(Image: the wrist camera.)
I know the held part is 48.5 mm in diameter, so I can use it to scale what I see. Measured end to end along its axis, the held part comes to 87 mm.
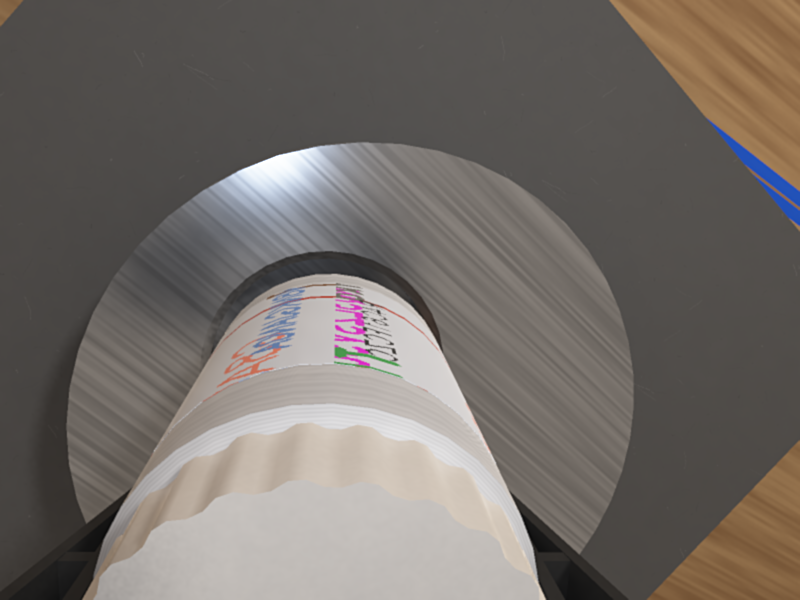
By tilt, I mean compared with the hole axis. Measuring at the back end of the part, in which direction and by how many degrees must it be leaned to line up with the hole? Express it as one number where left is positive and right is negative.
-6°
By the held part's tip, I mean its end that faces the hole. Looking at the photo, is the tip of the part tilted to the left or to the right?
To the right.
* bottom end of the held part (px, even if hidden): (330, 385)
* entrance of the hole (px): (325, 371)
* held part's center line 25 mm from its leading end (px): (328, 433)
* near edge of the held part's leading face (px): (304, 284)
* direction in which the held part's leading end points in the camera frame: [-0.08, -0.22, 0.97]
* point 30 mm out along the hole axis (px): (338, 422)
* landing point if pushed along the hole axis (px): (326, 370)
